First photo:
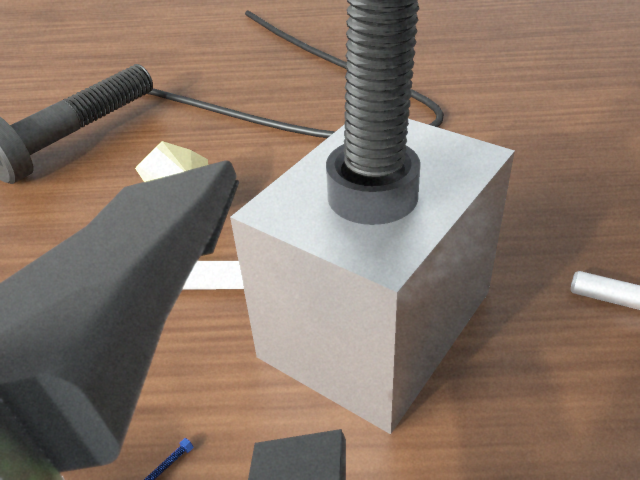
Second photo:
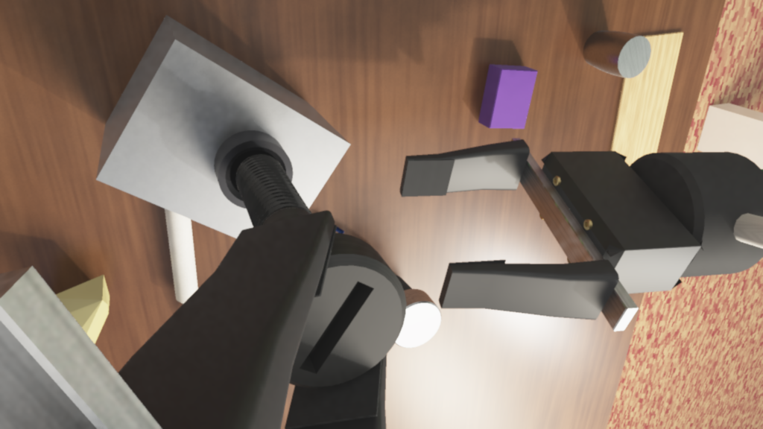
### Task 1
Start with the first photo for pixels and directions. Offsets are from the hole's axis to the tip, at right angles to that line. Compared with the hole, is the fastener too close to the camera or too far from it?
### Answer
Too close
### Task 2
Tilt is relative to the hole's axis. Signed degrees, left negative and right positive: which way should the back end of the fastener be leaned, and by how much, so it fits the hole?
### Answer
-2°
